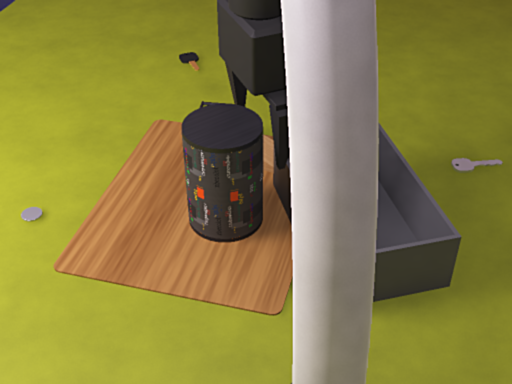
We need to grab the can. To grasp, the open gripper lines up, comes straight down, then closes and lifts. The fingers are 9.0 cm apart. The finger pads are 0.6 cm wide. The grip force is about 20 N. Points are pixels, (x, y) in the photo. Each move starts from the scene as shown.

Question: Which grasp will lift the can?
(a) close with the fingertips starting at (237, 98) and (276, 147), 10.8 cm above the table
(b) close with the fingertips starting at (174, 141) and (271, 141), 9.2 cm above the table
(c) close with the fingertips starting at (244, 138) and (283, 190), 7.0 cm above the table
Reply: (b)

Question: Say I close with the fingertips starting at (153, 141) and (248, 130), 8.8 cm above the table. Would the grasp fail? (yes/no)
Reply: yes

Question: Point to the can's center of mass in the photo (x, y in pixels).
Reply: (224, 173)

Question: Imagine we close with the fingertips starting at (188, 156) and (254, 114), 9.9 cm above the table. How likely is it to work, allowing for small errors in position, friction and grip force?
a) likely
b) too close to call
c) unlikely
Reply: a

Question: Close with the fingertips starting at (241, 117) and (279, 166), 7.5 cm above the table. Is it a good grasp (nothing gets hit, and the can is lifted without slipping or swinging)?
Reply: No

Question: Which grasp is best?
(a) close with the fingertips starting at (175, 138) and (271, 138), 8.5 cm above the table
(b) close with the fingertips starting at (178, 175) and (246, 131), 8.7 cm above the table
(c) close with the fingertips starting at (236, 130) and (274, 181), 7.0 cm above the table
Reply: (a)

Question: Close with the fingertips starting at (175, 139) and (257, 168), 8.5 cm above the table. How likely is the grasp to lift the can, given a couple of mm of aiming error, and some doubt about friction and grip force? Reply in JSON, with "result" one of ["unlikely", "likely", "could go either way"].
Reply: {"result": "likely"}
